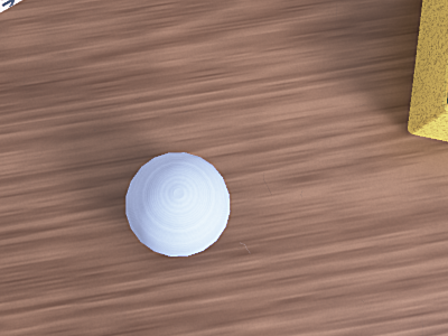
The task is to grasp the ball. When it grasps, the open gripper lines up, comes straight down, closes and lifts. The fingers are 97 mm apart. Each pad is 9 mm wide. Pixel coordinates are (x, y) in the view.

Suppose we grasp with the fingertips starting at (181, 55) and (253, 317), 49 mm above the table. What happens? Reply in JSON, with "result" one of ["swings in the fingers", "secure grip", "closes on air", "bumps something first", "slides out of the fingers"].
{"result": "closes on air"}
